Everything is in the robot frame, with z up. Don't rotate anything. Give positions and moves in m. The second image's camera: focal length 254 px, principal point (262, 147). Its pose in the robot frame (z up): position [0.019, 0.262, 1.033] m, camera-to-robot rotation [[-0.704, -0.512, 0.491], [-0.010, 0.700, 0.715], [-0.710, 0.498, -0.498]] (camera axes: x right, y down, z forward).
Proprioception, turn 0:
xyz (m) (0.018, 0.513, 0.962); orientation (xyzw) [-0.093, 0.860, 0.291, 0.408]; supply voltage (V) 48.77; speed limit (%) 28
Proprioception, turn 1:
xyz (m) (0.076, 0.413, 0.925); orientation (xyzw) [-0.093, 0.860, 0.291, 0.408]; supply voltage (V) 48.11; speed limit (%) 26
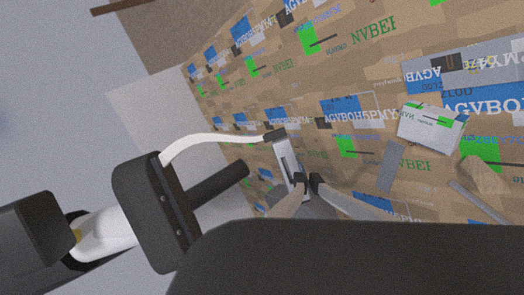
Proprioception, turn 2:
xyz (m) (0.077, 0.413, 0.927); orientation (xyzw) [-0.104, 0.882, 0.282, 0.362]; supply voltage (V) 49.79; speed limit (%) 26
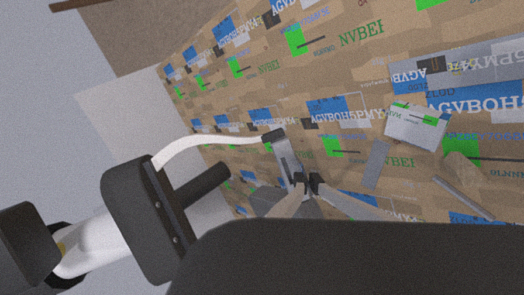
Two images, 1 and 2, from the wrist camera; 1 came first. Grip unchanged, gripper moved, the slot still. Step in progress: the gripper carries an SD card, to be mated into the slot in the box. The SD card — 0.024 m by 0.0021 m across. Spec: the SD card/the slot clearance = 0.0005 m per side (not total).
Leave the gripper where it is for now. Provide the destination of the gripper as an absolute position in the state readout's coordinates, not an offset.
(0.077, 0.413, 0.927)
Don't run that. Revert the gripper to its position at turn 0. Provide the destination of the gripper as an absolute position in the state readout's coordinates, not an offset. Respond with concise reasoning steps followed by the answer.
Now at (0.077, 0.413, 0.927)
Move by (-0.059, 0.100, 0.035)
x: 0.077 - 0.059 = 0.018
y: 0.413 + 0.100 = 0.513
z: 0.927 + 0.035 = 0.962
Final answer: (0.018, 0.513, 0.962)
